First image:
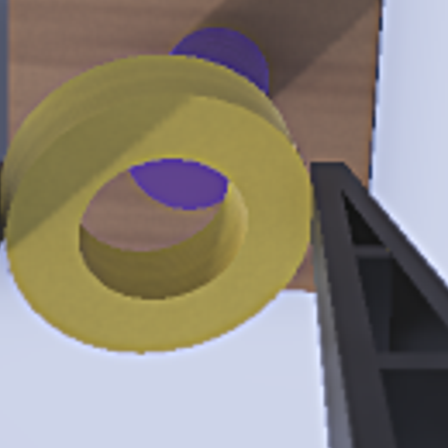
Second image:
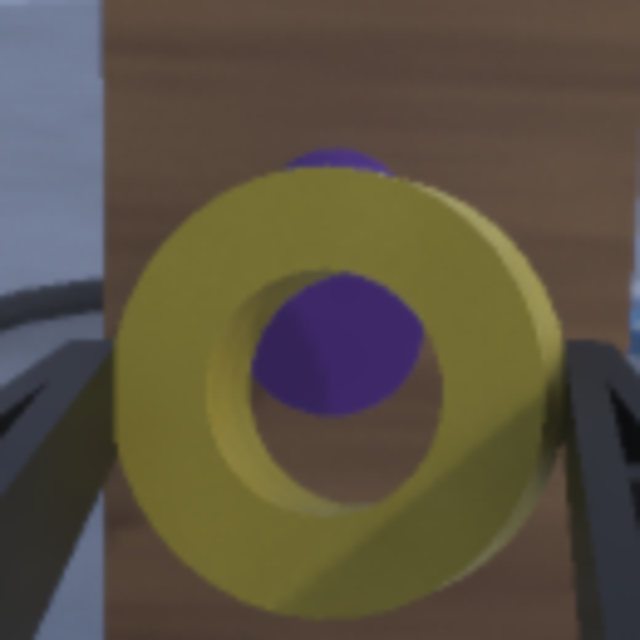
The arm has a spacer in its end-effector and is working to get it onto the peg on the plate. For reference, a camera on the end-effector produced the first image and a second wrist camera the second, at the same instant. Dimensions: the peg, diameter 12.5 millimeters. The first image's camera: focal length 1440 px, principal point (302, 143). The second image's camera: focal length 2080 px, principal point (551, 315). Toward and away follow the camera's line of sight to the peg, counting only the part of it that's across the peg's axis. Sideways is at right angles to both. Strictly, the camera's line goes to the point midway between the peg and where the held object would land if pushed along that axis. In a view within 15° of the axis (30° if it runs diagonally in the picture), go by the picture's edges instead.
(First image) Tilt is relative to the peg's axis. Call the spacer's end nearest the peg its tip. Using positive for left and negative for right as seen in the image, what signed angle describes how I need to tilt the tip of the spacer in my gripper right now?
-21°
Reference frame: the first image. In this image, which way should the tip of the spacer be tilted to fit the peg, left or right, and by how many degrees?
Right, 21 degrees
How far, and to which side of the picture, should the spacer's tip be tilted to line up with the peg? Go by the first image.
21° to the right
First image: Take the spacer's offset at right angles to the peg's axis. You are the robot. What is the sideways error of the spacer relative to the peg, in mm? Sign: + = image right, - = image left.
-2 mm
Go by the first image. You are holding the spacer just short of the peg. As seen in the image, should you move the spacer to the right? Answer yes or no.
Yes
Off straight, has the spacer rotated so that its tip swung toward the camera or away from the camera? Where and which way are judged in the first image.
Toward the camera
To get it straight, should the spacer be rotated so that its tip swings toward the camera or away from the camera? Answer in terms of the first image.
Away from the camera
